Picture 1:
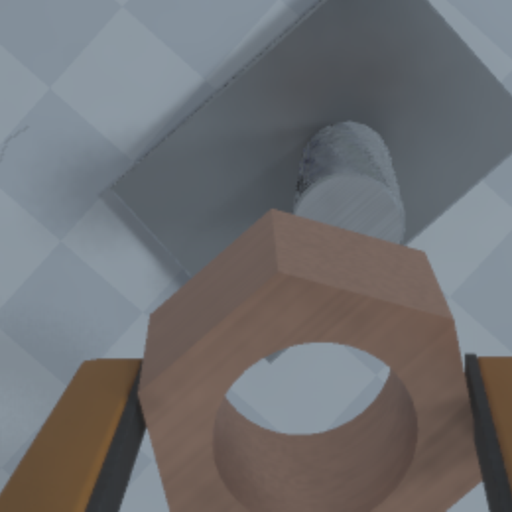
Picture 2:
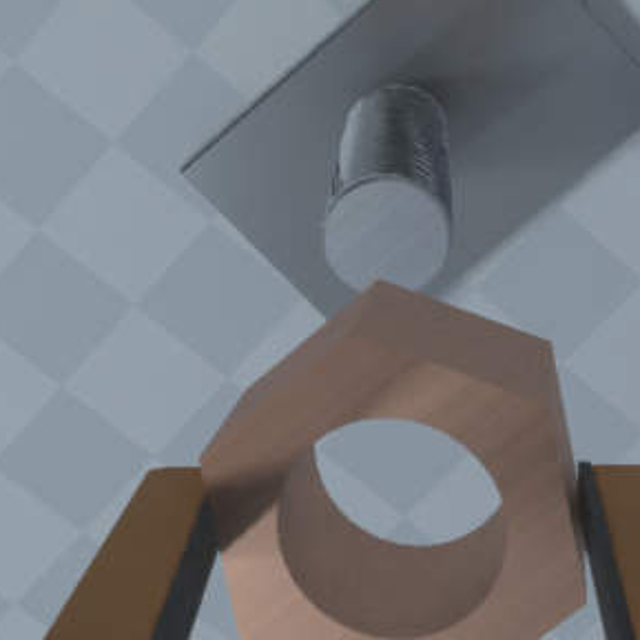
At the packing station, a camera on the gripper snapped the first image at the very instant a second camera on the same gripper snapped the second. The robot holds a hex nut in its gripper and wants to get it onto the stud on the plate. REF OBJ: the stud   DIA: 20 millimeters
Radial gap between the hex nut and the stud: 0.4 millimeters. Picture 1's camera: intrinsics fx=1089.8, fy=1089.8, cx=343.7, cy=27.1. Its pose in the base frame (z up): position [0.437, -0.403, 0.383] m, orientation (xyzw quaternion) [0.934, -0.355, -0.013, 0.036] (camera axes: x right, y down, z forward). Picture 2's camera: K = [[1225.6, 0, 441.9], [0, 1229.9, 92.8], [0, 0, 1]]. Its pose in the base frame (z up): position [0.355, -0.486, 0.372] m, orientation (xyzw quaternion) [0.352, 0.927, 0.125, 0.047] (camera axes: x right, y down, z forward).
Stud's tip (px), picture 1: (347, 229)
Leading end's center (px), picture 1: (304, 353)
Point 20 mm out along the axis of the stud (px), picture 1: (348, 264)
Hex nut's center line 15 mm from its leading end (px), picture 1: (314, 426)
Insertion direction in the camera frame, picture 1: [0.00, -0.08, 1.00]
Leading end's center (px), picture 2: (414, 450)
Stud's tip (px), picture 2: (386, 239)
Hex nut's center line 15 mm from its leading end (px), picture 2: (394, 519)
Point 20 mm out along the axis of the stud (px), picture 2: (380, 297)
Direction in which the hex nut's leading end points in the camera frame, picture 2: [0.10, -0.14, 0.99]
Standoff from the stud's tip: 56 mm
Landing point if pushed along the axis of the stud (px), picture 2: (422, 241)
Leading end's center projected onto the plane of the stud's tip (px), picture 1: (316, 227)
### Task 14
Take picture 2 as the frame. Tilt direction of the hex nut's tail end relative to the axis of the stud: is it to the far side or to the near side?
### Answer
Near side
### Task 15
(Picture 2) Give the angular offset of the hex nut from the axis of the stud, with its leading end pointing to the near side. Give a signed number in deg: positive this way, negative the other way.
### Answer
-7
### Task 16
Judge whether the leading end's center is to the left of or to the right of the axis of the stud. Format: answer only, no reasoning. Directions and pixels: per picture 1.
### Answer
Left
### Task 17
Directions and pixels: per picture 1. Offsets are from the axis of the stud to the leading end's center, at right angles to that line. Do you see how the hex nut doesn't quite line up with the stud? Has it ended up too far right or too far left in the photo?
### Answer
It's ended up too far left.
